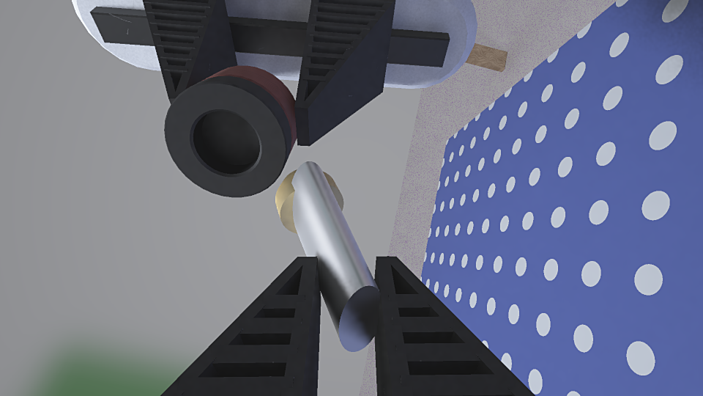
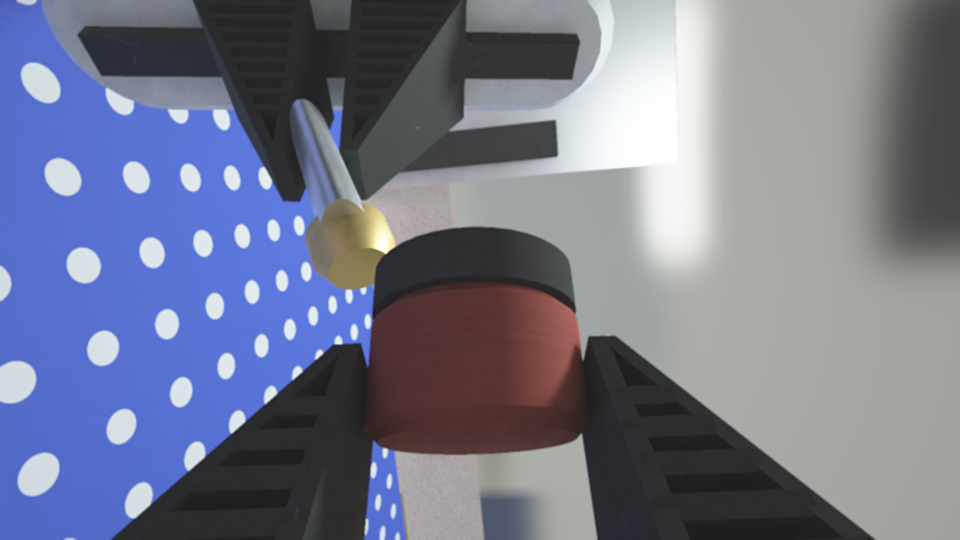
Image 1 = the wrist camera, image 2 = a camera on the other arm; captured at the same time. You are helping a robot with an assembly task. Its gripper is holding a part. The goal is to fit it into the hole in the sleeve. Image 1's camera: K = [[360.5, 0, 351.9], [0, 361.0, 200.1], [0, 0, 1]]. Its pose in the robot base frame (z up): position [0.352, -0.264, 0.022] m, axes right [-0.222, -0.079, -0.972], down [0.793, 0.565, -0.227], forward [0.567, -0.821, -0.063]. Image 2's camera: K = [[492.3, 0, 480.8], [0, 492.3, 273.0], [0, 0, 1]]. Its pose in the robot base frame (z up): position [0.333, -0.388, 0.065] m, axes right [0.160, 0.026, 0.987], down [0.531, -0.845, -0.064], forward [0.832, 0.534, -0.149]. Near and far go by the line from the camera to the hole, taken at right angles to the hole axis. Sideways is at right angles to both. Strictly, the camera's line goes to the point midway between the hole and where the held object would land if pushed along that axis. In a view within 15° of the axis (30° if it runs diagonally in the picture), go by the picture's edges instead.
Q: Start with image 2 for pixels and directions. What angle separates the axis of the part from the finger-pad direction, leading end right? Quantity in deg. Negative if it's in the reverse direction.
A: 20

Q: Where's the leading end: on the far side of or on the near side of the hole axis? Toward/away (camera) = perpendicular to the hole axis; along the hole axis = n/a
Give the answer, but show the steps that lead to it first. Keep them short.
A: Image 2: leading end at x=360, y=269, hole at x=473, y=276
Image 1: leading end at x=302, y=186, hole at x=225, y=144
Let g be the gap along the axis, d the offset away from image 2's camera, and s the offset to the right in image 2
s ≈ -19.4 mm
In image 2 it looks 1.9 mm out along the axis: 0.9 g - 0.44 d - 0.06 s = 1.9
In image 1 it looks -4.4 mm out along the axis: 0.47 g + 0.57 d + 0.67 s = -4.4
Solving: g = 5.8 mm, d = 10.3 mm
=> Far side

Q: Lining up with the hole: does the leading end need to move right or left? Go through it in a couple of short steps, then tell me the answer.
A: Leading end at x=360, y=269, hole at x=473, y=276
Gap along the axis ≈ 5.8 mm
Pushed straight in, it lands at x=357, y=299
Its miss has a component of 114.8 px left
Scale that way ≈ 5.92 px/mm
Offset = 114.8 / 5.92 = 19.4 mm
=> Right

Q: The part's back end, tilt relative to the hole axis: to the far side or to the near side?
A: Far side

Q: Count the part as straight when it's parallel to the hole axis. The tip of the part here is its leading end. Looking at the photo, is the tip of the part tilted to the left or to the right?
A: To the right.

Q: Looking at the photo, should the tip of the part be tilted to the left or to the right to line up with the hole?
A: To the left.
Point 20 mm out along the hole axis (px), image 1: x=195, y=178
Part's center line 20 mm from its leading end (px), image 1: x=325, y=240
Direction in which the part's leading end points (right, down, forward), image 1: [-0.35, -0.61, 0.71]
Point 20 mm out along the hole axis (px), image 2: x=470, y=178
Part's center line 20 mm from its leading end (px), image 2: x=333, y=198
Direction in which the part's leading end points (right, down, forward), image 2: [0.40, 0.74, -0.54]
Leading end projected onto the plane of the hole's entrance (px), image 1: x=305, y=176
